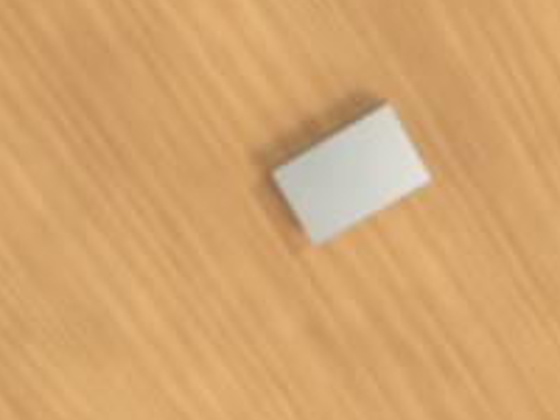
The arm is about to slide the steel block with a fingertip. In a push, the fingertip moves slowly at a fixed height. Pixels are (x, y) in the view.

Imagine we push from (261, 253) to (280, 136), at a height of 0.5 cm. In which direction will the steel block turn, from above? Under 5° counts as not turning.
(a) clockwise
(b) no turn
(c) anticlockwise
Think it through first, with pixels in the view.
In the view, it goes mostly up.
The center of mass is at (349, 172).
The push's line passes left of the center of mass.
Pushing up, left of the center of mass, turns it clockwise.
Answer: a
